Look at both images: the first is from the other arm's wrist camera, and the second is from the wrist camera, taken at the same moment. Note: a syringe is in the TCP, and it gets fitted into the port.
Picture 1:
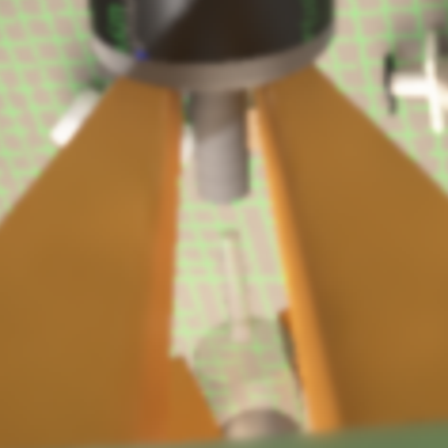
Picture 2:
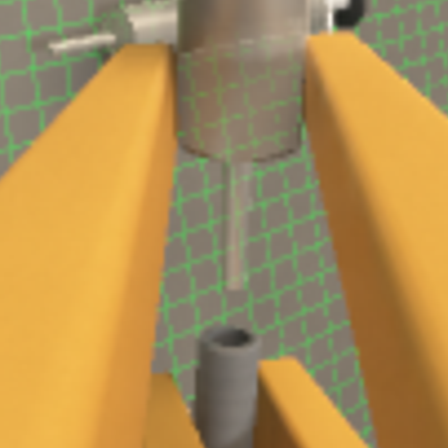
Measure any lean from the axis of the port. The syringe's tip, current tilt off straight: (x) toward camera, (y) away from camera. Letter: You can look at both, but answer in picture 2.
y
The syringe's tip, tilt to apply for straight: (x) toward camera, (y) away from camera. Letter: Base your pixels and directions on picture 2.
x
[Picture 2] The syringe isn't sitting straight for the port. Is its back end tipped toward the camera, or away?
Toward
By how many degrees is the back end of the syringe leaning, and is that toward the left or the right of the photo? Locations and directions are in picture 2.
2°, toward the left.
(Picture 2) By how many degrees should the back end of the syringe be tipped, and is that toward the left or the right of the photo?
2°, toward the right.
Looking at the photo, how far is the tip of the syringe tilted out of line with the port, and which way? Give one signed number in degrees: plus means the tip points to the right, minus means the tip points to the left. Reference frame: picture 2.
2°
